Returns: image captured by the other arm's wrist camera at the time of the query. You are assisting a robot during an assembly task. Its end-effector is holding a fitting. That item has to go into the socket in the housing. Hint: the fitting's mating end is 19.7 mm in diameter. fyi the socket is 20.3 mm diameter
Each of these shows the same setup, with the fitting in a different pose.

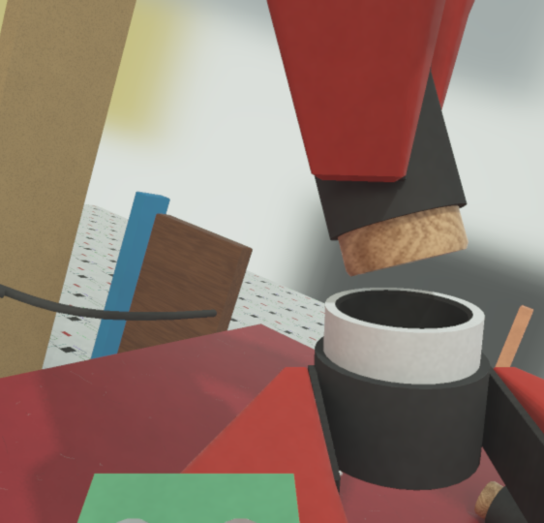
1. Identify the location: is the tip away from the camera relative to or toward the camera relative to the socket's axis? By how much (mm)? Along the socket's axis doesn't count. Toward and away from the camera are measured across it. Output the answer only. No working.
Away, 2.3 mm
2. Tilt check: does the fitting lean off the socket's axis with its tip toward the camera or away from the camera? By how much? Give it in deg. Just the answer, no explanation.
Toward, 12.6°
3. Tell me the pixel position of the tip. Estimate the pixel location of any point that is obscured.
[406, 263]
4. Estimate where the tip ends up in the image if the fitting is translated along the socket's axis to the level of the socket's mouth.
[404, 303]

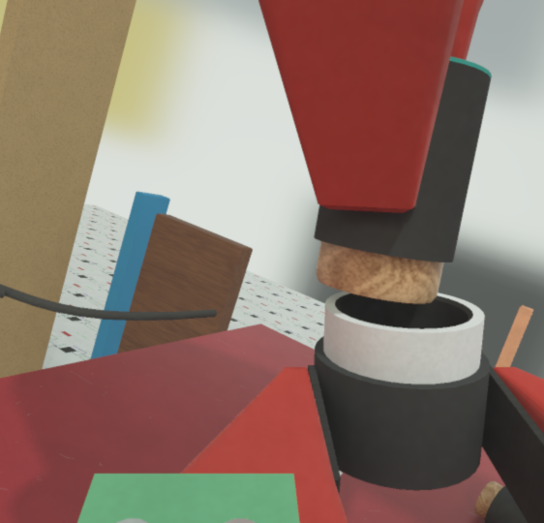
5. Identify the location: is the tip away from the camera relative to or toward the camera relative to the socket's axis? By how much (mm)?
Away, 0.8 mm
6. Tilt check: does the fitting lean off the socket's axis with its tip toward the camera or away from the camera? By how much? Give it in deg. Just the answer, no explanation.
Toward, 6.4°
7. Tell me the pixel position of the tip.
[373, 288]
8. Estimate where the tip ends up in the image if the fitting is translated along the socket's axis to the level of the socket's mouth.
[373, 303]

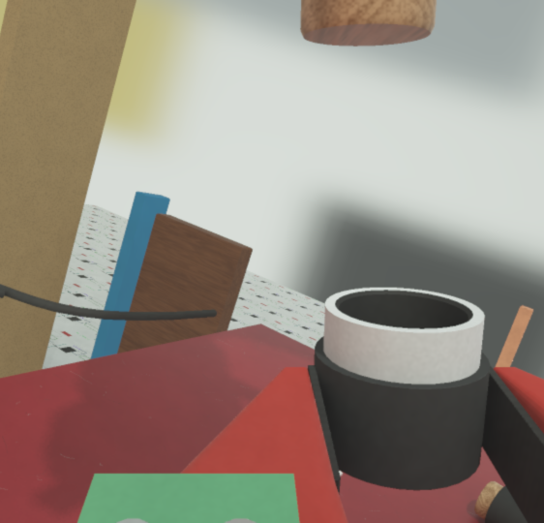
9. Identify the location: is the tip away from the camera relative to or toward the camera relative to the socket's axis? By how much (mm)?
Away, 0.5 mm
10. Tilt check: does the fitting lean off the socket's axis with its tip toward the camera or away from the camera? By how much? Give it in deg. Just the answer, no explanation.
Away, 0.1°
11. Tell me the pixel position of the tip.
[365, 36]
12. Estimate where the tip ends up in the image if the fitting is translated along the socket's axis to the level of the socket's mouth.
[353, 302]

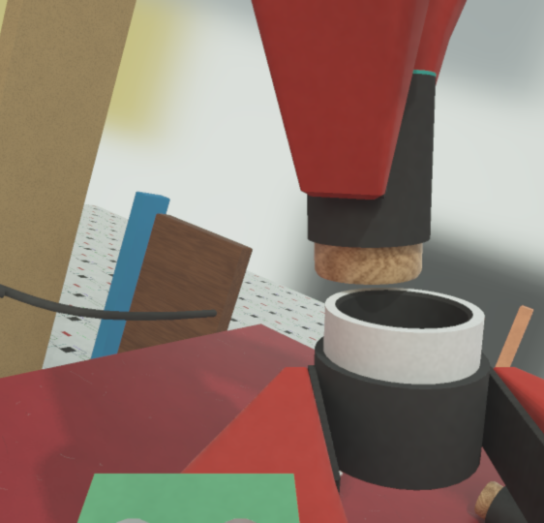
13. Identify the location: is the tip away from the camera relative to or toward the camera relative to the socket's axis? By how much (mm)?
Away, 14.3 mm
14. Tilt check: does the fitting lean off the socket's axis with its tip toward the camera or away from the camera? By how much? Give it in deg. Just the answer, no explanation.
Toward, 0.4°
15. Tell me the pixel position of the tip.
[366, 272]
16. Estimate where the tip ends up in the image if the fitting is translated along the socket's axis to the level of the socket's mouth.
[366, 283]

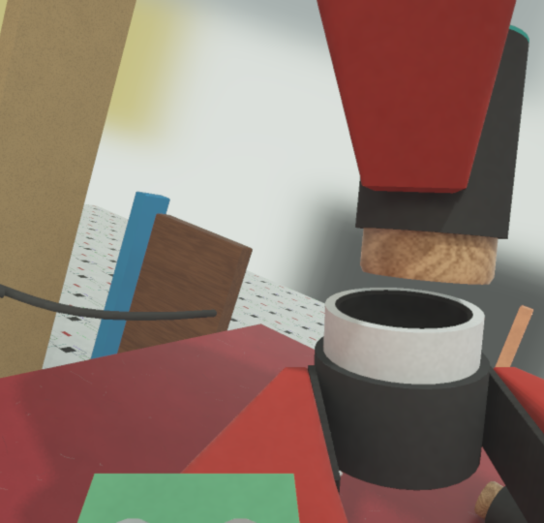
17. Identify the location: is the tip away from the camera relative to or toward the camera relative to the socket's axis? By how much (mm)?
Toward, 2.3 mm
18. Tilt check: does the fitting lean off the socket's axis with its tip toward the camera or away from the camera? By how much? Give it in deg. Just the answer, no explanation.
Toward, 9.9°
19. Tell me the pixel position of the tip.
[424, 276]
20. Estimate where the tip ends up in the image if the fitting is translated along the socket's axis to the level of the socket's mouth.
[421, 313]

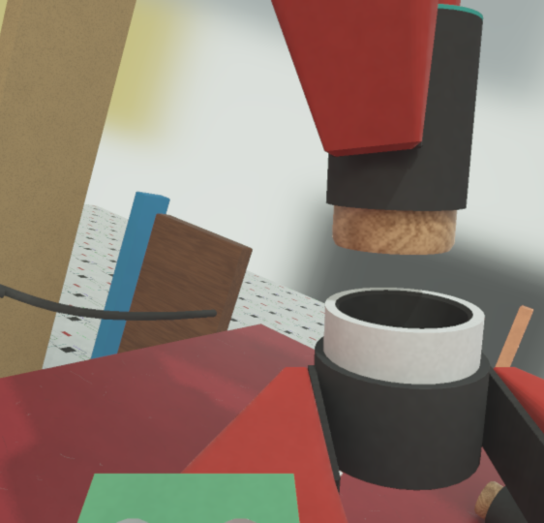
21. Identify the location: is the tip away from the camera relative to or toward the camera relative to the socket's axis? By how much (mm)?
Away, 4.3 mm
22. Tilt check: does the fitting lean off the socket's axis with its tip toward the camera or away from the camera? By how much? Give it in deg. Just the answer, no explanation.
Toward, 2.1°
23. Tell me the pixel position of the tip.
[391, 245]
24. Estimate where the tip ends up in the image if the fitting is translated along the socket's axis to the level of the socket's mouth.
[388, 298]
